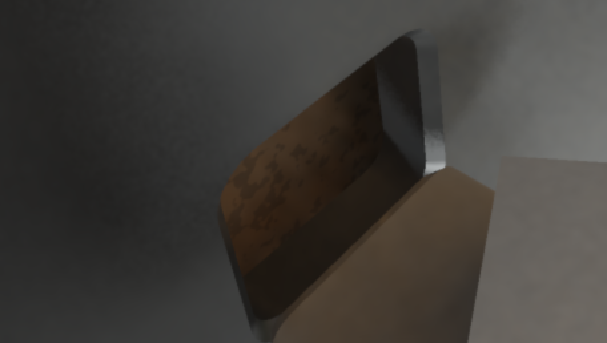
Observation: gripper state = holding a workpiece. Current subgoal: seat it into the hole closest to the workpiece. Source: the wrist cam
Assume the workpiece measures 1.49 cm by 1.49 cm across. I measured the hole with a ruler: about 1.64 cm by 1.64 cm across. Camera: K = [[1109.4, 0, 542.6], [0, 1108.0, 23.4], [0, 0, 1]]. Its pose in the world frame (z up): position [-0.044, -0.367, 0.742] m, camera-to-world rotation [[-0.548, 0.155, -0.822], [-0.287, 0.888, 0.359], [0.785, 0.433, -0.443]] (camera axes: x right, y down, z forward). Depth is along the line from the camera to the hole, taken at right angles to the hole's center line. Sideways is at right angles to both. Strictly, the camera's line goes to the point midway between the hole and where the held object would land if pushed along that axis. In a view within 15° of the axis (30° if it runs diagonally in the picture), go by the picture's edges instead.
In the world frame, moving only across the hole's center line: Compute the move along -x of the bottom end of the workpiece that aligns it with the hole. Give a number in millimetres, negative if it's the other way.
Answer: +5

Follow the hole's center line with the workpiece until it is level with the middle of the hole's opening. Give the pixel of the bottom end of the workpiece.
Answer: (278, 240)

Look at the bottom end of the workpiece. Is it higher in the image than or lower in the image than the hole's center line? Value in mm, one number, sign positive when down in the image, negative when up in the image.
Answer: +5

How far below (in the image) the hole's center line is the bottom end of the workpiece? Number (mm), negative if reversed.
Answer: +5

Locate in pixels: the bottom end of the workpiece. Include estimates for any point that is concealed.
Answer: (369, 309)

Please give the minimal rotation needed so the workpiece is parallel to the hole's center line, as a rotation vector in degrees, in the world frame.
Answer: [-3, 1, 0]

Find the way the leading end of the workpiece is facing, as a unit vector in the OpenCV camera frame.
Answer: [-0.81, -0.39, 0.44]

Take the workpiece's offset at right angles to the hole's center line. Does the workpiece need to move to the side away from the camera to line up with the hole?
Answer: Yes

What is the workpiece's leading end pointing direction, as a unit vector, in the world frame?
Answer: [0.02, 0.05, -1.00]

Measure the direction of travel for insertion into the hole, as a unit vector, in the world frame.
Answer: [0.00, 0.00, -1.00]

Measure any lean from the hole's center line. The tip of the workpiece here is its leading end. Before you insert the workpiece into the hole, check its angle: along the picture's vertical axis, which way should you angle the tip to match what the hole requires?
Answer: Up

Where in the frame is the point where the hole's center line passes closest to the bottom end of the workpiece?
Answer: (435, 250)

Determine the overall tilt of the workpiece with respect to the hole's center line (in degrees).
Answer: 3
